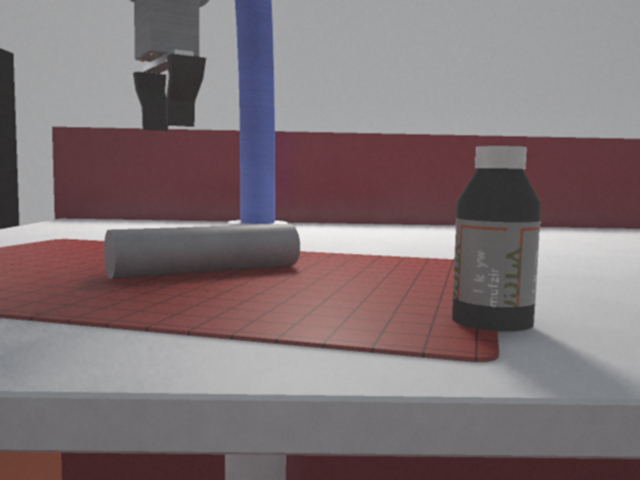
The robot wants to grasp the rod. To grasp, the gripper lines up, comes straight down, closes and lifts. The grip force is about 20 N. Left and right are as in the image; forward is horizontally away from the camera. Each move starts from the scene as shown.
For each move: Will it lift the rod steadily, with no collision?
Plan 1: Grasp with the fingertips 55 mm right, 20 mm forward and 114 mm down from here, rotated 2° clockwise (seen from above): Yes
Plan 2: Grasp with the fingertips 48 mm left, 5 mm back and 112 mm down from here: No
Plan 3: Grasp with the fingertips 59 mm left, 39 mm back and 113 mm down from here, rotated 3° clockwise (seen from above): No
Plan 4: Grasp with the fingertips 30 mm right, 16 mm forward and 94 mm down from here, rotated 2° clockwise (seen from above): No
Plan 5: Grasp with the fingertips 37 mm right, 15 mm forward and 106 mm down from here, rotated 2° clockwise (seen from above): Yes
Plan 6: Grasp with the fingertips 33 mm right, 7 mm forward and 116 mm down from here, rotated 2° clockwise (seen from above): Yes
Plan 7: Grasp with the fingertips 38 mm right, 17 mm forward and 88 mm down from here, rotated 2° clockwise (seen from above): No
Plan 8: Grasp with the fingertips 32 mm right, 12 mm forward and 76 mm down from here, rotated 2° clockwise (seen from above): No
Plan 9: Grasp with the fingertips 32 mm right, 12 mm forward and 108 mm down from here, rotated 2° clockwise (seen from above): Yes
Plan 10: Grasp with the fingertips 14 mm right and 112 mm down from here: Yes
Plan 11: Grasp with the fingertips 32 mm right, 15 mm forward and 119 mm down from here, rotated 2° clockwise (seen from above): Yes
